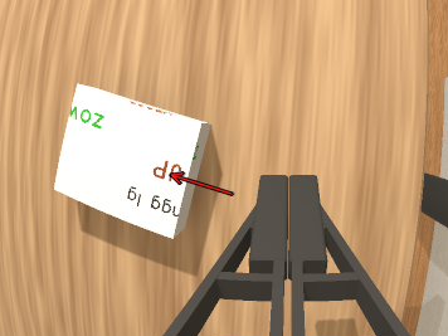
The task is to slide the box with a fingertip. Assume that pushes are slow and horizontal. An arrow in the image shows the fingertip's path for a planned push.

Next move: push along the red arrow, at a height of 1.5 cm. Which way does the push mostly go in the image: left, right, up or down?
left

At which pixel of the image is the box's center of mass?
(129, 158)

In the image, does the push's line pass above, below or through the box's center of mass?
Through it

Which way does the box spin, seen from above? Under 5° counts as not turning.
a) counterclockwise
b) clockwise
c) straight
c
